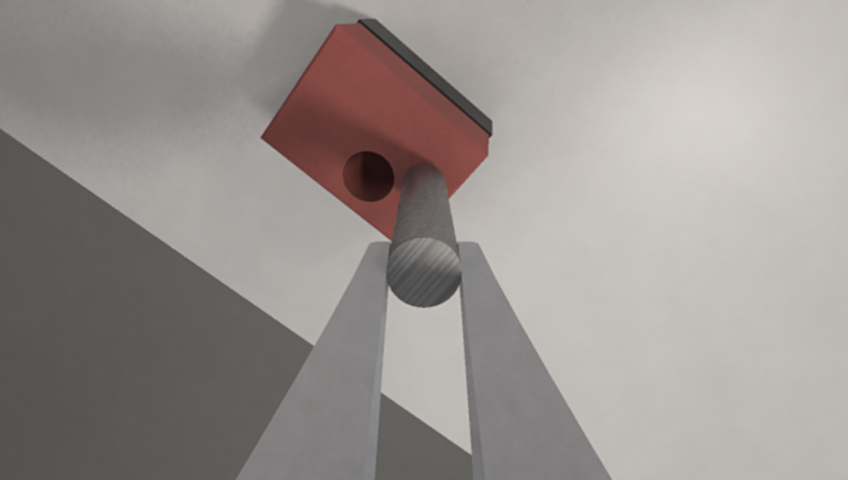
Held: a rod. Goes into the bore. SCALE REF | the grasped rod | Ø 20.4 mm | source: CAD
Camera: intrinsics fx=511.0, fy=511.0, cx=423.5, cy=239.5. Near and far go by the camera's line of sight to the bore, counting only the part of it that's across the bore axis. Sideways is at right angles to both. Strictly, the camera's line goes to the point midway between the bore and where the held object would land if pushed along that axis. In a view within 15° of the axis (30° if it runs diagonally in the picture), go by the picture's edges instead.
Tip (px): (423, 184)
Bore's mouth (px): (368, 177)
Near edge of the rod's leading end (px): (434, 165)
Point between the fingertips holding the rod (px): (423, 248)
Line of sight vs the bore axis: 21°
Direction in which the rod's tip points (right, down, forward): [0.00, -0.32, 0.95]
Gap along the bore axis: 7.1 mm
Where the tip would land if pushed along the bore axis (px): (425, 179)

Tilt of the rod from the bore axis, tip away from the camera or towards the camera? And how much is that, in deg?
Away, 8°

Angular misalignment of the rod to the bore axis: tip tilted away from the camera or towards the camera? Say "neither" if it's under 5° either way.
Away

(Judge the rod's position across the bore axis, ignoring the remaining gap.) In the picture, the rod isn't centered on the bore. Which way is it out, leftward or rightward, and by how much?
Rightward, 24.7 mm

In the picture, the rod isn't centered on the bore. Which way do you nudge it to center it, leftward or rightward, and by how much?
Leftward, 24.7 mm

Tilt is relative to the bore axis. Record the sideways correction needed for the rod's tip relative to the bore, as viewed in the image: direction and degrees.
Right, 4°
